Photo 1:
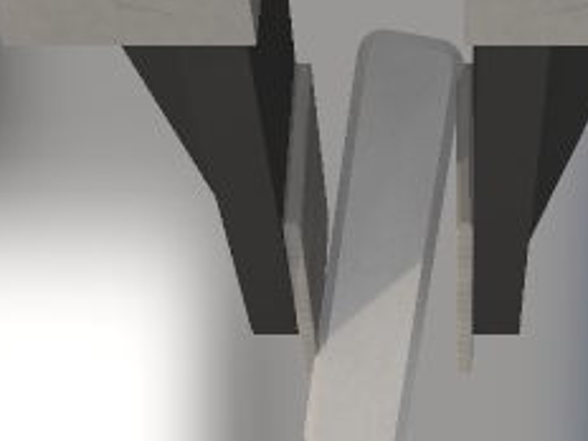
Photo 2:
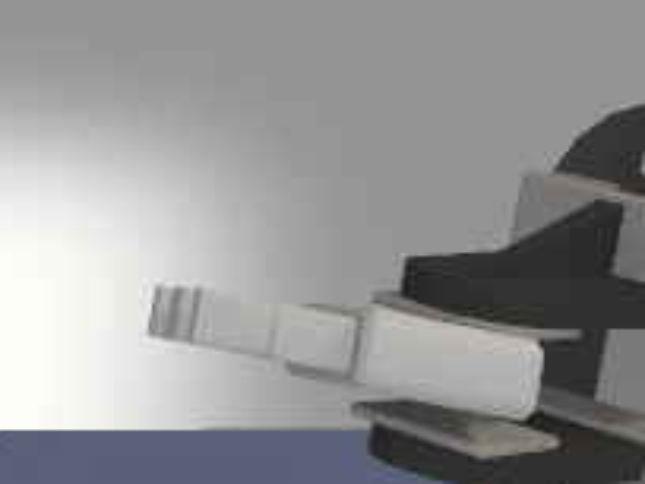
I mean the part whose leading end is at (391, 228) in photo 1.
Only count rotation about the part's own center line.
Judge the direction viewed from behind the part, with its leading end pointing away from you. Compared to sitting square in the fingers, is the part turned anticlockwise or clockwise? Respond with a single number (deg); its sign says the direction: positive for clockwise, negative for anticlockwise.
10
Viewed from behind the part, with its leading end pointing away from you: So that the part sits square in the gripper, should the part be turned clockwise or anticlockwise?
Anticlockwise
